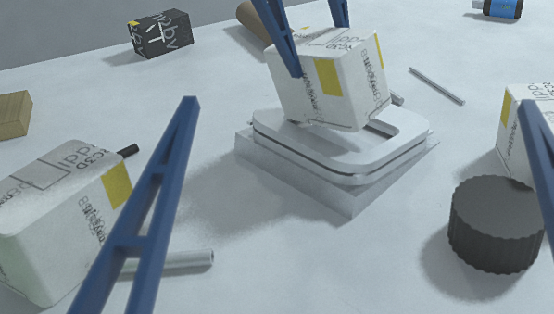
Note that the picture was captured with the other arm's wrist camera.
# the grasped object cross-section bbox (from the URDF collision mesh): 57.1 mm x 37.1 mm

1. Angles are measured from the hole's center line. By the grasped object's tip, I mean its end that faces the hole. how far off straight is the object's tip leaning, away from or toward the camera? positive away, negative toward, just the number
+4°
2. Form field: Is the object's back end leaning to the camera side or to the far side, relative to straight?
The back end leans 4° to the camera side.
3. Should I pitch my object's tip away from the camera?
No.
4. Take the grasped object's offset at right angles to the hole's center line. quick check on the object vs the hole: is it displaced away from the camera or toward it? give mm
toward the camera, 2 mm
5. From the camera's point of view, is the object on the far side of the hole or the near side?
The near side
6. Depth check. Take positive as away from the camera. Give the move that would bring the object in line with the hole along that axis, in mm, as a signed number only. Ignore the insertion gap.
+2
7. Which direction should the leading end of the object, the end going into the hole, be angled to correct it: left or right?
left
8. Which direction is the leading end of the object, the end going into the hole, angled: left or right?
right
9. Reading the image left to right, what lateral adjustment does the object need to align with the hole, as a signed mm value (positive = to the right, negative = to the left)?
+3 mm
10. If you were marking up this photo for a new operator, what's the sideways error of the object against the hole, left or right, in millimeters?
Left, 3 mm
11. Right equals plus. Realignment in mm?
3 mm
